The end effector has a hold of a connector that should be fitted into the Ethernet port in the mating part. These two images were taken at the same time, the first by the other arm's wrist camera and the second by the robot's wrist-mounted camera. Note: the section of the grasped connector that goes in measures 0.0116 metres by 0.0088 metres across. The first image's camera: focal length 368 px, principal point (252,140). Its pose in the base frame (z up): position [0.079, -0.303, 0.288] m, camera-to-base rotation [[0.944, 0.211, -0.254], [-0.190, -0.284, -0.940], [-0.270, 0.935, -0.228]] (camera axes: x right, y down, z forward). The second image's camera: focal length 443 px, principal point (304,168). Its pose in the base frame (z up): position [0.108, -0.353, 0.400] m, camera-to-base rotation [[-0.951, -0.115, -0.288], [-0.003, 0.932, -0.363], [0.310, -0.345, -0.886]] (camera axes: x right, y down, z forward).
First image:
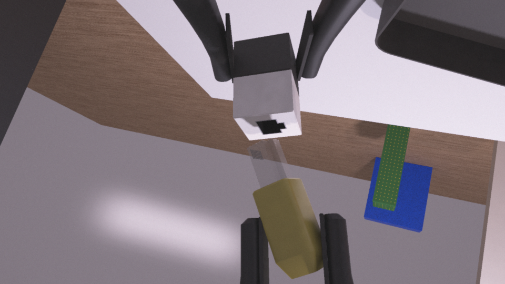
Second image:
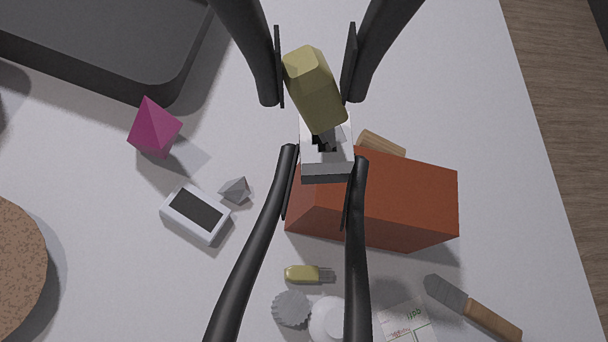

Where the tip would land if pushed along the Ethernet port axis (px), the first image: (262,126)
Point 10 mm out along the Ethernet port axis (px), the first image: (270,153)
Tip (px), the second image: (334,133)
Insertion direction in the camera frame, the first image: [-0.01, -0.93, 0.37]
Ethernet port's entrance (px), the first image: (269,127)
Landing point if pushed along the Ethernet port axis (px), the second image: (332,139)
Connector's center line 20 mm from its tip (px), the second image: (321,105)
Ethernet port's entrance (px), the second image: (326,137)

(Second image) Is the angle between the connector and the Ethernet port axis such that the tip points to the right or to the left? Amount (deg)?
17.9° right
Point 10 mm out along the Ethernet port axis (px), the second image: (327,127)

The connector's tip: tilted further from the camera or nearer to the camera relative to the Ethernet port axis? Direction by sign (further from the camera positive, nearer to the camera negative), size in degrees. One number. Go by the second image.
-4.7

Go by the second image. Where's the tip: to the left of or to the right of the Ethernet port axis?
Right

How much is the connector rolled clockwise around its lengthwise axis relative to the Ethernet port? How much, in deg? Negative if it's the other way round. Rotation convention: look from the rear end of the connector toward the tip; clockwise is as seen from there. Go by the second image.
-17.3

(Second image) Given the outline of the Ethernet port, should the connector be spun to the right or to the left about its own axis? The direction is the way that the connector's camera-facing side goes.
Left
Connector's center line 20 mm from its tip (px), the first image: (281,198)
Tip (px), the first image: (262,145)
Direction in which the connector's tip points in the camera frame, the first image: [-0.32, -0.90, 0.28]

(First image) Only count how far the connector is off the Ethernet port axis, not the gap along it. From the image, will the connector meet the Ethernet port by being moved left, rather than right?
No
